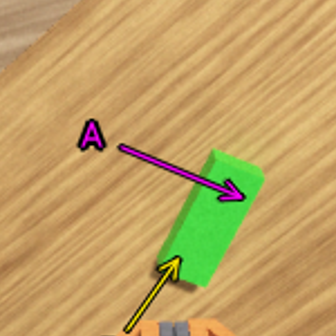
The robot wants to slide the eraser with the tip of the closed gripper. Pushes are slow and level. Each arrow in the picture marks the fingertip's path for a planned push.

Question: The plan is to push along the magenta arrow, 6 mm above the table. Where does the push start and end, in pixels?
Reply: From [121, 147] to [240, 197]

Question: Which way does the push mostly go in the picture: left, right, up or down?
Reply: right

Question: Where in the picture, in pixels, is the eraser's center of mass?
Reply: [209, 219]

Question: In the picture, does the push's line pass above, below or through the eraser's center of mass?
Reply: Above it

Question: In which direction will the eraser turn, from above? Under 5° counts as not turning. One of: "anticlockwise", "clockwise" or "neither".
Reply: clockwise
